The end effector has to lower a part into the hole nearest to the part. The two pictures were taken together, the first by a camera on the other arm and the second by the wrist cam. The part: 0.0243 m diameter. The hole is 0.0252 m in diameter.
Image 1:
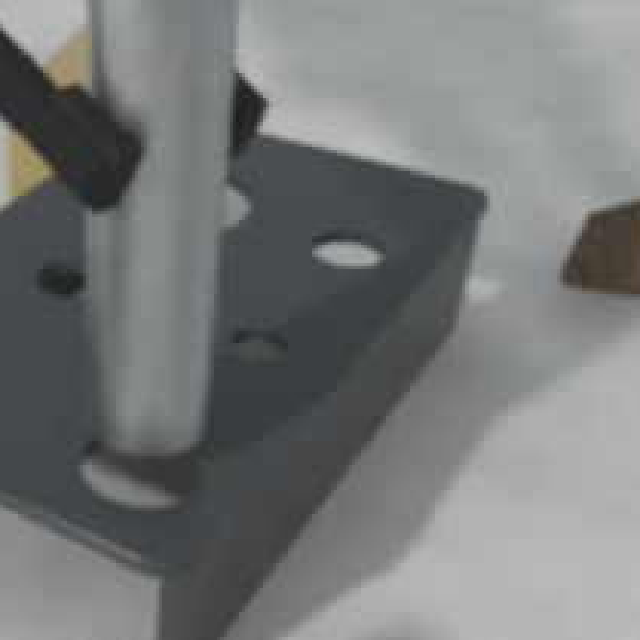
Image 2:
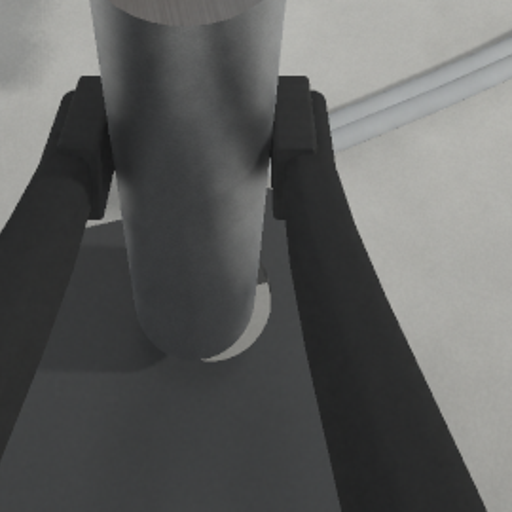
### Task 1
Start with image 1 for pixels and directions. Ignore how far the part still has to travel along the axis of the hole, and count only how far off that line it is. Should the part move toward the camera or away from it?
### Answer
toward
